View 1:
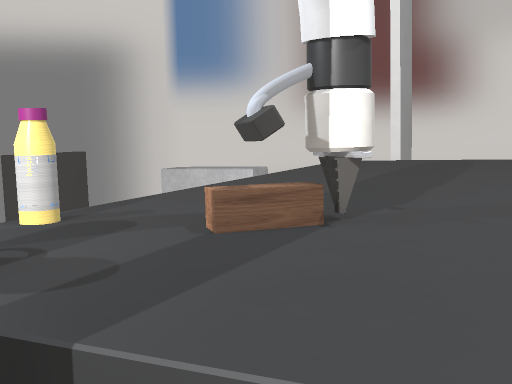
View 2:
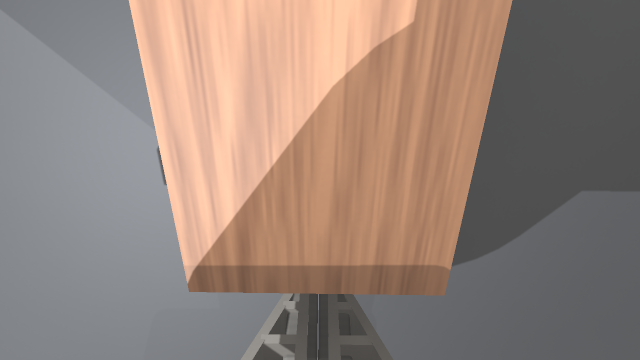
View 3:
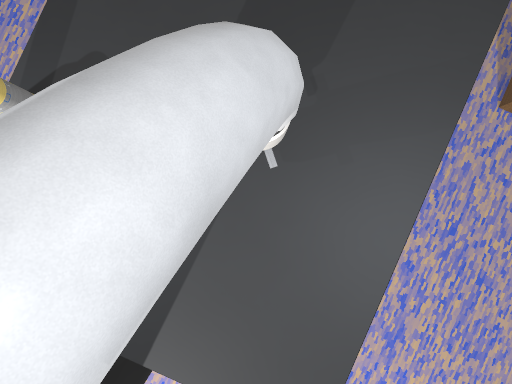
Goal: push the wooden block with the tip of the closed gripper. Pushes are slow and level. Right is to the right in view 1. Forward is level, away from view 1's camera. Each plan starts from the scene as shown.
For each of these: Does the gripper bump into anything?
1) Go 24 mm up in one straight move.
No.
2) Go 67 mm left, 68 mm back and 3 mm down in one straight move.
Yes.
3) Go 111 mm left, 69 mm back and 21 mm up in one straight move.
Yes.
